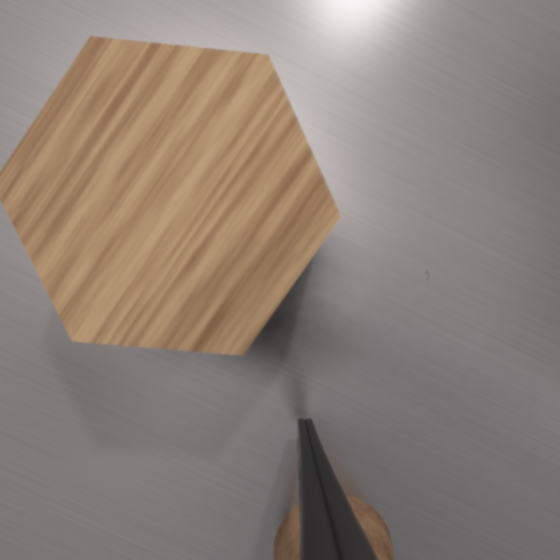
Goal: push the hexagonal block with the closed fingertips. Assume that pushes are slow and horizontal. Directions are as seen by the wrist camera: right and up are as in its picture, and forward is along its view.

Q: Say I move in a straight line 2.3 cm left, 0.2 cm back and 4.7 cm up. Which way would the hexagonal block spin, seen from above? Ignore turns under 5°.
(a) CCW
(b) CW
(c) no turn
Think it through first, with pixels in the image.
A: The push goes from (304, 431) to (232, 287).
In the image, it goes mostly up.
The center of mass is at (189, 213). Projected to the push's height, it's at (197, 217).
The push's line passes through the center of mass.
Pushing up, through the center of mass, slides it with almost no turn.
Answer: c
